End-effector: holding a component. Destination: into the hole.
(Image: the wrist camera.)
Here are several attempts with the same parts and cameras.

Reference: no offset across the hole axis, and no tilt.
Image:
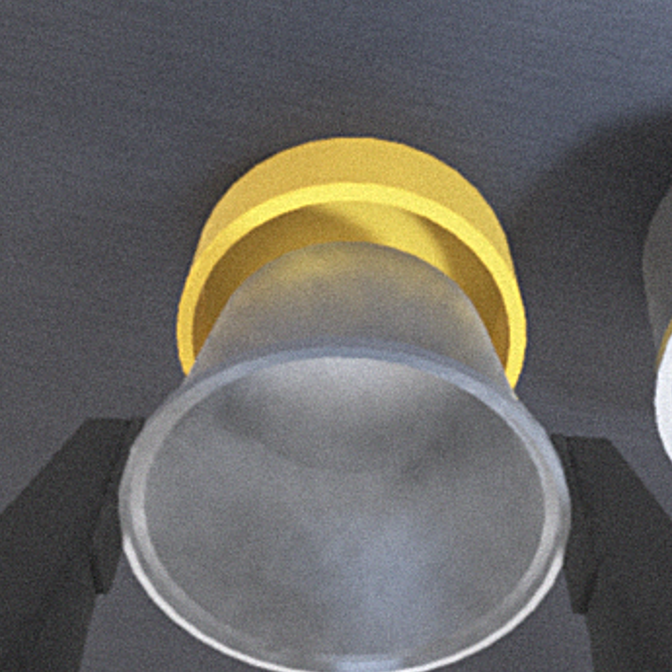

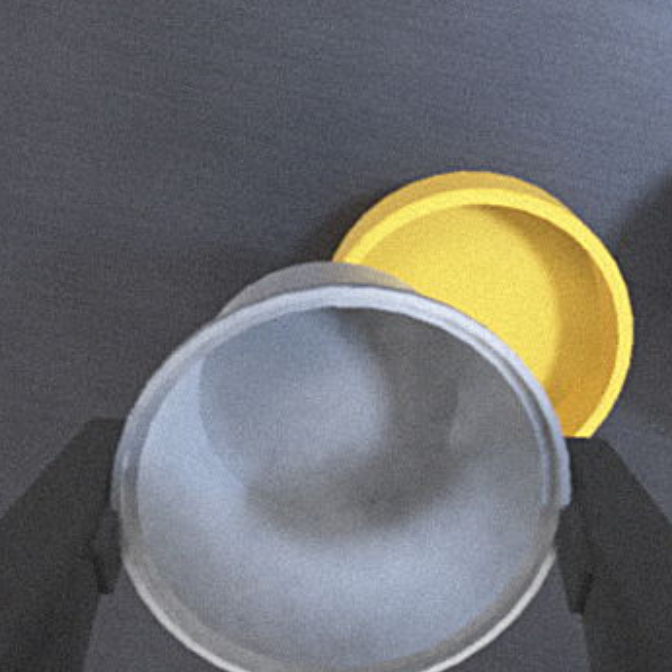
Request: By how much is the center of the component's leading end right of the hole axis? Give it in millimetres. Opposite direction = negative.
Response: -22.4
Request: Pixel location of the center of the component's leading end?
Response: [329, 396]
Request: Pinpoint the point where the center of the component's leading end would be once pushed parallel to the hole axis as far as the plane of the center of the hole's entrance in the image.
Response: [333, 354]

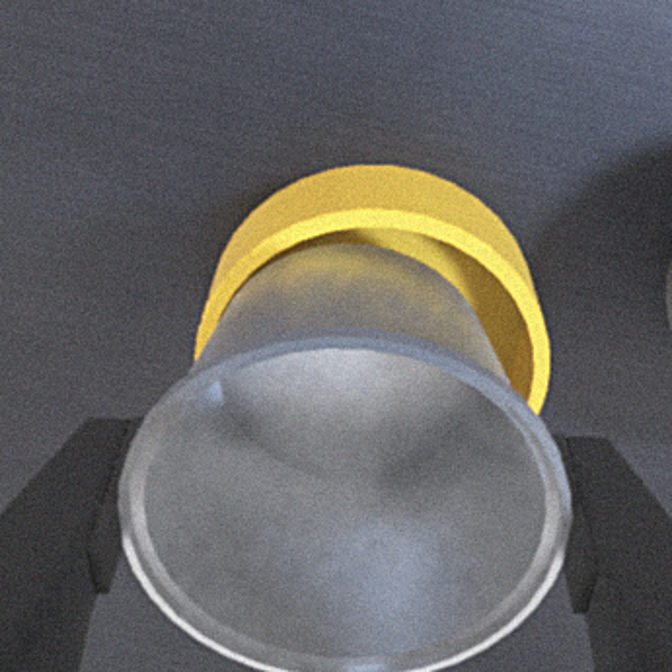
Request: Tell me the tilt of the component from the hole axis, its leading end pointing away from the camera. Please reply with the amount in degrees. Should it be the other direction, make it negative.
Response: 0
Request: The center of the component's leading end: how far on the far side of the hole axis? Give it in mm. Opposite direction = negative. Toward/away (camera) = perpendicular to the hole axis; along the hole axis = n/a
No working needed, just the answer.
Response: -1.2
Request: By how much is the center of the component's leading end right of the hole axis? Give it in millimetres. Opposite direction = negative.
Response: -3.1
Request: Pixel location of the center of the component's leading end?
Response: [349, 372]
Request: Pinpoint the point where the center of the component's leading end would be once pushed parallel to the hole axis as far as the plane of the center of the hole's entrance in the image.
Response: [349, 371]
